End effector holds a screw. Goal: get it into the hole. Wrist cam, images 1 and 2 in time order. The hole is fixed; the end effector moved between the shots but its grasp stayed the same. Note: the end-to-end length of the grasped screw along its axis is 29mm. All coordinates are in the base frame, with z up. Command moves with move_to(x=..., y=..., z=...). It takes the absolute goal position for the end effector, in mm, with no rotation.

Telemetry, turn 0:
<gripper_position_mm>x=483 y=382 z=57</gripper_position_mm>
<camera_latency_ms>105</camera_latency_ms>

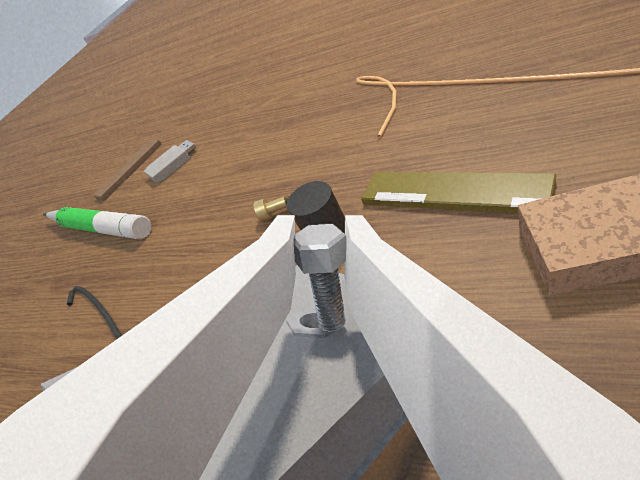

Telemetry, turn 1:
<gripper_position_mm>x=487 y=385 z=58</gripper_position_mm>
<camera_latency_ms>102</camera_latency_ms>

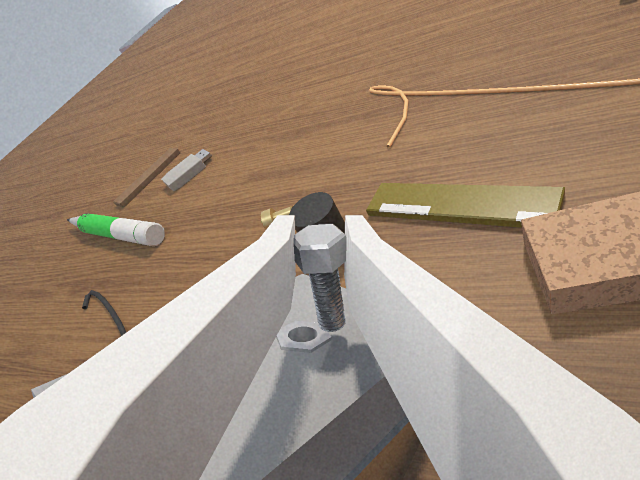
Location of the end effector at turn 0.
x=483 y=382 z=57
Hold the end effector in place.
move_to(x=487, y=385, z=58)
